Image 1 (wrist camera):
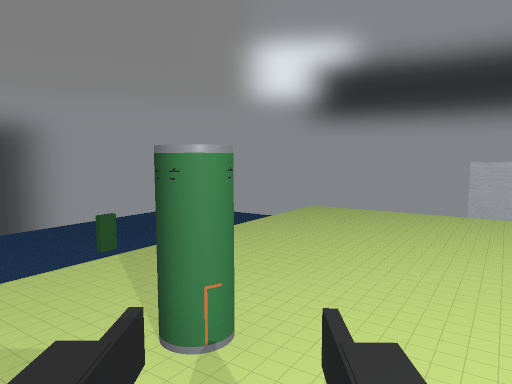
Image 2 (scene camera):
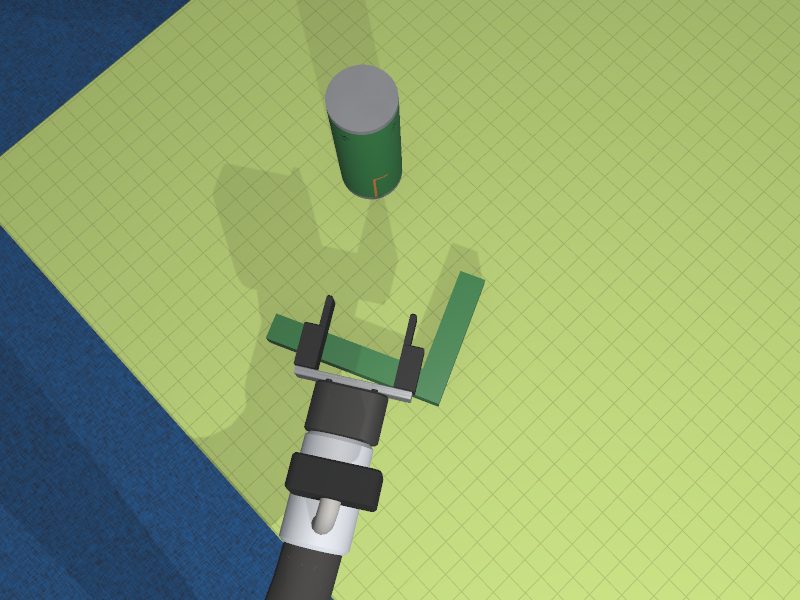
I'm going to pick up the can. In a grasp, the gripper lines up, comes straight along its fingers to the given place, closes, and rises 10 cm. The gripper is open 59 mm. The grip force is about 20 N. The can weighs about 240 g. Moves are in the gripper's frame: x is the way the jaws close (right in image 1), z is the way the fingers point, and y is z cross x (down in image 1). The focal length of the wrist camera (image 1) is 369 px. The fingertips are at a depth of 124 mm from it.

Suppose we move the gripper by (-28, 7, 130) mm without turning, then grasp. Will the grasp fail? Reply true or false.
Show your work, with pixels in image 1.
Open fingertips: (165, 253) and (250, 253)
Their height above the table: 60 mm
Way in: a finger hits the can at (160, 272).
Answer: true

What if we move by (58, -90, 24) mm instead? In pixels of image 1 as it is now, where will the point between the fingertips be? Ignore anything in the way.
(391, 74)

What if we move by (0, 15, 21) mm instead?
(237, 344)
